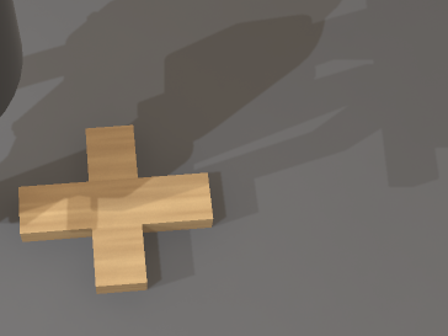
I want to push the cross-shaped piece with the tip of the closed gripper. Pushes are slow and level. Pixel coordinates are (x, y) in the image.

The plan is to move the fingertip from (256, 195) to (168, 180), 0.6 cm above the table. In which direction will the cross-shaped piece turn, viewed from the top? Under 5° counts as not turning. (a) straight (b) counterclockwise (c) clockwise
b
